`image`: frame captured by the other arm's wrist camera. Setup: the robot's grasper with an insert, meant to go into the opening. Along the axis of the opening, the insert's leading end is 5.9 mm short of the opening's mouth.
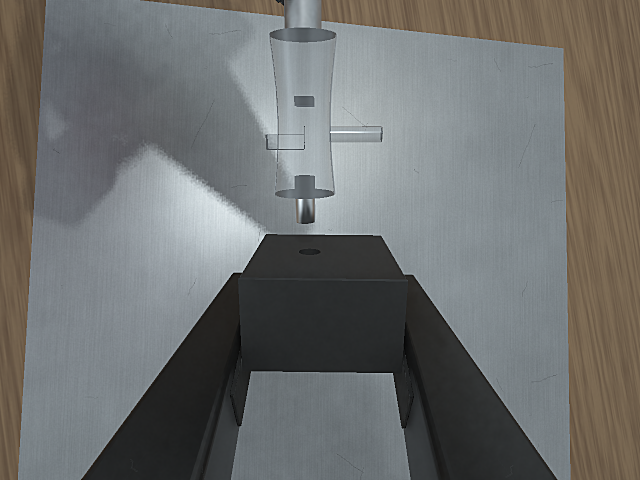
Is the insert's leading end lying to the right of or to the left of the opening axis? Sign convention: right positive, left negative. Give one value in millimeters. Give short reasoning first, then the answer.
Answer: Tip at [305, 221], opening at [309, 251]
Gap along the axis ≈ 5.9 mm
Pushed straight in, it lands at [305, 252]
Its miss has a component of 4.3 px left
Scale that way ≈ 5.37 px/mm
Offset = 4.3 / 5.37 = 0.8 mm
=> -0.8
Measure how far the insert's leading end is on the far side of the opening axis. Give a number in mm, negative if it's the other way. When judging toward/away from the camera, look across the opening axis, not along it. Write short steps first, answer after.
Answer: Tip at [305, 221], opening at [309, 251]
Gap along the axis ≈ 5.9 mm
Pushed straight in, it lands at [305, 252]
Its miss has a component of 1.0 px to the near side
Scale that way ≈ 1.53 px/mm
Offset = 1.0 / 1.53 = 0.7 mm
=> -0.7
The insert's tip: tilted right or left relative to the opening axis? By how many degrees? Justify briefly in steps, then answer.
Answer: Tip at [305, 221]
30 mm back along its center line: [303, 38]
If it were straight, that would be at [305, 40]
The difference has a component of 1.8 px left
At about 6.23 px/mm, that's 1.8 / 6.23 = 0.3 mm
Its tail end leans asin(0.3 / 30) = 1° that way, so its tip points right
=> right, 1°
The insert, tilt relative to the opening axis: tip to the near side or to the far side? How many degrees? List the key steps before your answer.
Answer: Tip at [305, 221]
30 mm back along its center line: [303, 38]
If it were straight, that would be at [305, 40]
The difference has a component of 1.7 px to the near side
At about 1.53 px/mm, that's 1.7 / 1.53 = 1.1 mm
Its tail end leans asin(1.1 / 30) = 2° that way, so its tip points to the far side
=> far side, 2°
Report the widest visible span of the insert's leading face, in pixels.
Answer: 20 px
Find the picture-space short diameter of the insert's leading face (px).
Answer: 5 px
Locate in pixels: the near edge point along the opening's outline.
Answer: [309, 254]
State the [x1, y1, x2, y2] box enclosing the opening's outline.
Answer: [298, 248, 320, 254]
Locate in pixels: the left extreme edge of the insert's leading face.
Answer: [295, 221]
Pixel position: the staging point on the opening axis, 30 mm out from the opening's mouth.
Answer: [309, 80]
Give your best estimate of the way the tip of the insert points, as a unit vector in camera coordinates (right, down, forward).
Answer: [0.00, 0.96, 0.29]
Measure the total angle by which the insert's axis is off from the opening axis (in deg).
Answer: 2°
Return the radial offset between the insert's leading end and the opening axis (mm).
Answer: 1.1 mm
